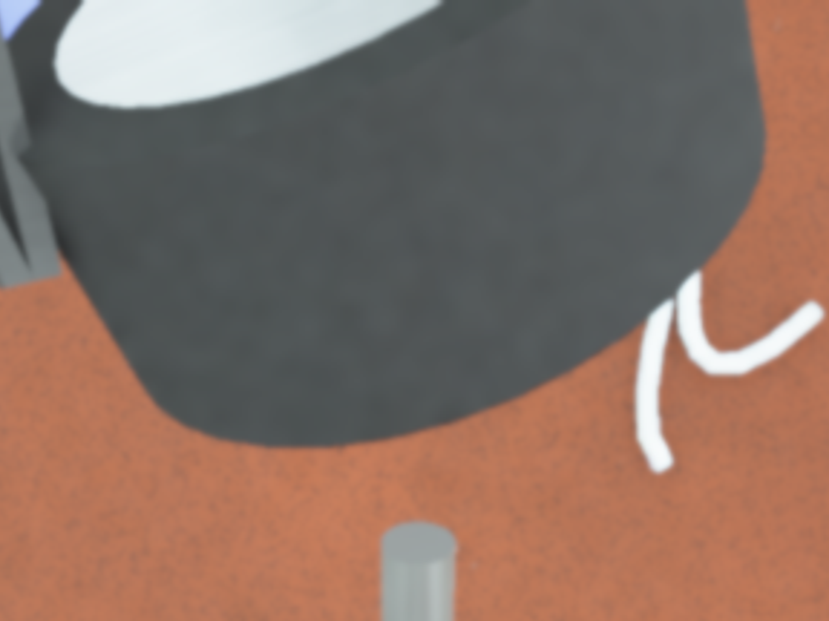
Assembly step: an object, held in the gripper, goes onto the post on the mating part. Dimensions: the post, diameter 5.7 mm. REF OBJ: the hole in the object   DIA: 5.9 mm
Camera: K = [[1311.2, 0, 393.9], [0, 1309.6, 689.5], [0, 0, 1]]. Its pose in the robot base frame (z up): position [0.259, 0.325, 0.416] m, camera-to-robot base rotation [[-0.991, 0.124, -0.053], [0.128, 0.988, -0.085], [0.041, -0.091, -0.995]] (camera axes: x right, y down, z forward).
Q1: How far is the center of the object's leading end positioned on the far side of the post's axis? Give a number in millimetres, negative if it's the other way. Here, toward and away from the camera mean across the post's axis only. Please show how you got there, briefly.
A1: Leading end at (431, 231), post at (418, 542)
Gap along the axis ≈ 24.4 mm
Pushed straight on, it lands at (425, 550)
Its miss has a component of 8.2 px toward the camera
Scale that way ≈ 7.47 px/mm
Offset = 8.2 / 7.47 = 1.1 mm
Answer: -1.1

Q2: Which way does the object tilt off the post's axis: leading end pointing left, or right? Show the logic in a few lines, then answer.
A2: Leading end at (431, 231)
10 mm back along its center line: (374, 82)
If it were straight, that would be at (434, 62)
The difference has a component of 58.9 px left
At about 17.2 px/mm, that's 58.9 / 17.2 = 3.4 mm
Its back end leans asin(3.4 / 10) = 20° that way, so its leading end points right
Answer: right

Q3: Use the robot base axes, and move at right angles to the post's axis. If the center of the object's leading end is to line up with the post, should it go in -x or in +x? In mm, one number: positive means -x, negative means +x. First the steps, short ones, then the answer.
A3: Move right ≈ -0.5 mm, along [-0.99, 0.15, 0.06]
Move away from the camera ≈ 1.1 mm, along [-0.15, -0.70, -0.70]
x: -0.5 × -0.99 + 1.1 × -0.15 = 0.3 mm
Answer: -0.3

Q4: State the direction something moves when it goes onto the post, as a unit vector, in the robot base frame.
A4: [0.06, 0.70, -0.72]

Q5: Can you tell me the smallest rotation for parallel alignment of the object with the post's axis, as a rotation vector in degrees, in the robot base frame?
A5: [6, -15, -15]

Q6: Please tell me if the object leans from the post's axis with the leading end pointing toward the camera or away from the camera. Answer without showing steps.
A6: away
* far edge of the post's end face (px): (418, 522)
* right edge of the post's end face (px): (455, 543)
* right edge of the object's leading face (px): (763, 124)
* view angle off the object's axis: 62°
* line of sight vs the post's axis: 56°
